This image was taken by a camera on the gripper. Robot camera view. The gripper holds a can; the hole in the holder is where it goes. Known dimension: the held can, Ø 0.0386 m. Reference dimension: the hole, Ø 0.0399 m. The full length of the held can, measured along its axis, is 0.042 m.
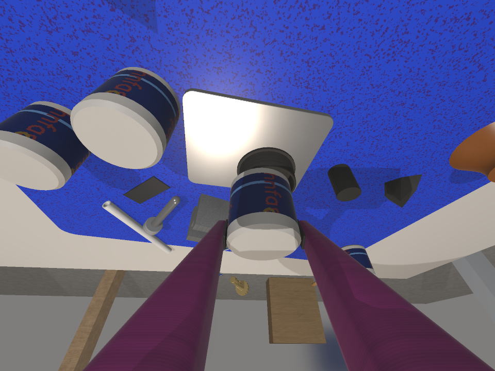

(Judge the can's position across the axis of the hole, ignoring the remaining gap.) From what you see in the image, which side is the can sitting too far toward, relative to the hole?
The left
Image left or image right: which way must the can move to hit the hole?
Image right
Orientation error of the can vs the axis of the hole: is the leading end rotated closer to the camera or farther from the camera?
farther
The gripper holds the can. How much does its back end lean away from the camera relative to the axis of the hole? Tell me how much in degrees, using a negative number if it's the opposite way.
-2
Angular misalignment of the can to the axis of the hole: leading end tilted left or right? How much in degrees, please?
0 degrees
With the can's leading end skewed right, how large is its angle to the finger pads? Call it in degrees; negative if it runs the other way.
0
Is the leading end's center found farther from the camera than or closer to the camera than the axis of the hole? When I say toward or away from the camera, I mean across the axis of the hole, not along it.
closer
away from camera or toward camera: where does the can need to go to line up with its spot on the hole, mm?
away from camera, 13.4 mm
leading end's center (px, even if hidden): (259, 187)
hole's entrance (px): (267, 187)
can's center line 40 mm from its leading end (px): (263, 244)
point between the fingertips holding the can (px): (261, 225)
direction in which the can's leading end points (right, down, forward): [0.00, -0.73, 0.69]
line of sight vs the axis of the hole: 50 degrees
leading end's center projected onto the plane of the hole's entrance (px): (259, 175)
